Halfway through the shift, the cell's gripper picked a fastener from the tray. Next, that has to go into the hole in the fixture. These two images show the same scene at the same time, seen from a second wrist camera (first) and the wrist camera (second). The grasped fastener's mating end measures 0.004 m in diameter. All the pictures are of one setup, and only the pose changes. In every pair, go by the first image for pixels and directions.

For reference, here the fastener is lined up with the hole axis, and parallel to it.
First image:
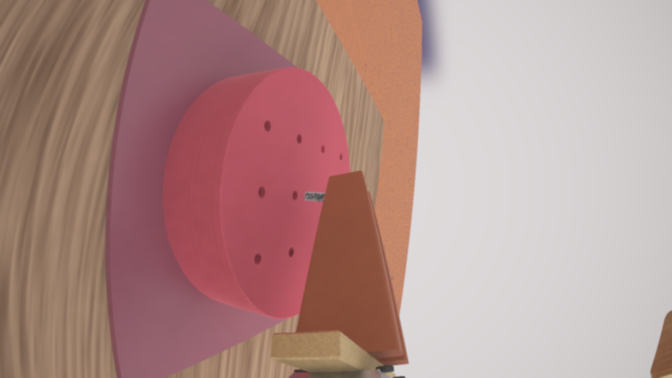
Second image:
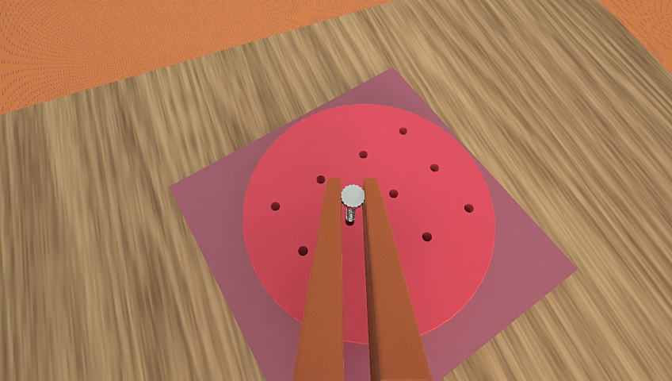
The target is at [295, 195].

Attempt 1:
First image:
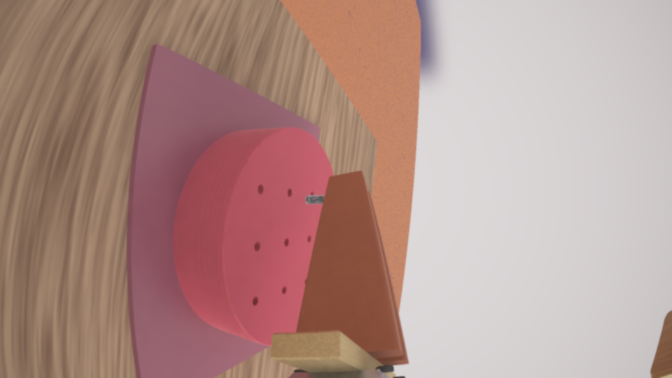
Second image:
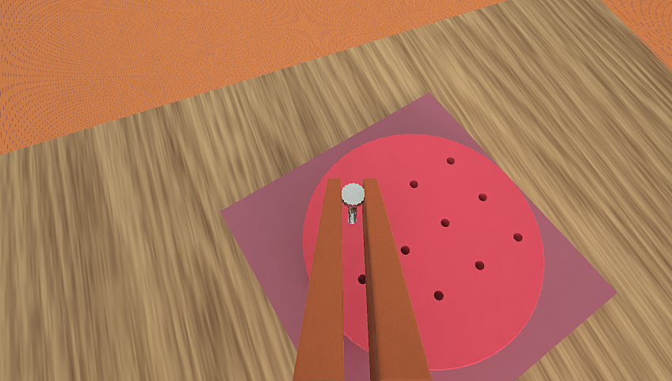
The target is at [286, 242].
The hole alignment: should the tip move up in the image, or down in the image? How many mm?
21.5 mm down
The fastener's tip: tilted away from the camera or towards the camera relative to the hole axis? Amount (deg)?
1 degree towards
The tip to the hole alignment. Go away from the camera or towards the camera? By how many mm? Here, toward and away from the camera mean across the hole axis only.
19.6 mm away
